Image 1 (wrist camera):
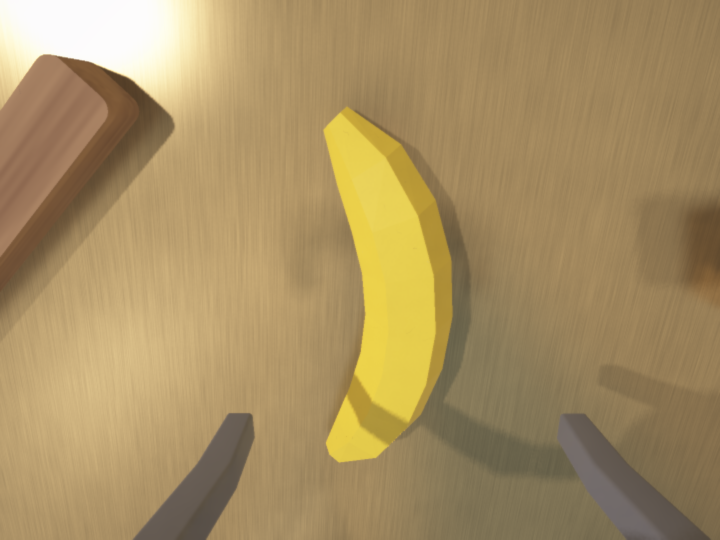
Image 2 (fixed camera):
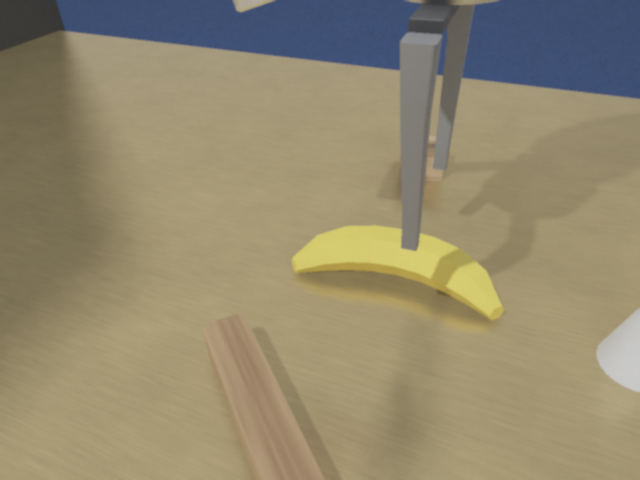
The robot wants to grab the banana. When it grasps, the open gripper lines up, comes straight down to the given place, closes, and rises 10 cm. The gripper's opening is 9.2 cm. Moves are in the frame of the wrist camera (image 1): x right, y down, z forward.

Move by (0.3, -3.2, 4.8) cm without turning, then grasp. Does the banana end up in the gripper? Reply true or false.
true

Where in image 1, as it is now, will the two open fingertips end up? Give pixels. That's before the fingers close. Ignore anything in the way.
(287, 309) and (515, 309)
